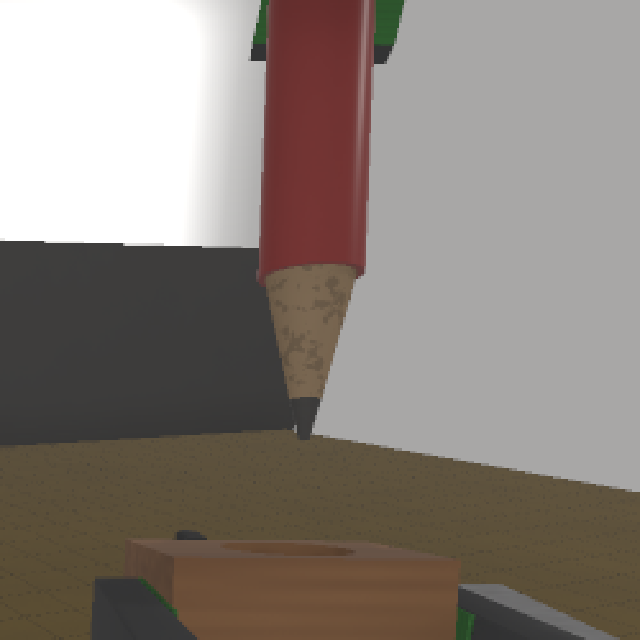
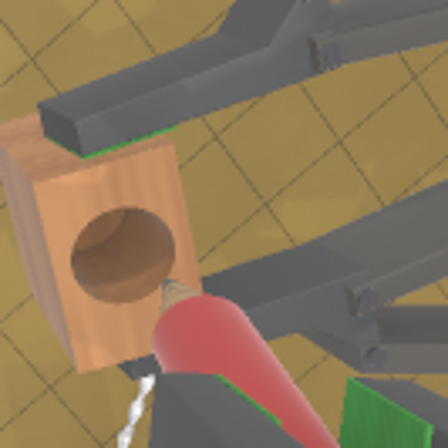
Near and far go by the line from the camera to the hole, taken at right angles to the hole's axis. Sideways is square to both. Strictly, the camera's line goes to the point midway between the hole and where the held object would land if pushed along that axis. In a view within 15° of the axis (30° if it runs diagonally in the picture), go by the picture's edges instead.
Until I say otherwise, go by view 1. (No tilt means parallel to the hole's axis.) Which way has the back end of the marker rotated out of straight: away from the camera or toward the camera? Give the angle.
Away from the camera, 6.1°
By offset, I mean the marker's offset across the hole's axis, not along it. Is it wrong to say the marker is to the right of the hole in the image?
No
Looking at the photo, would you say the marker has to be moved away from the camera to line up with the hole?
Yes
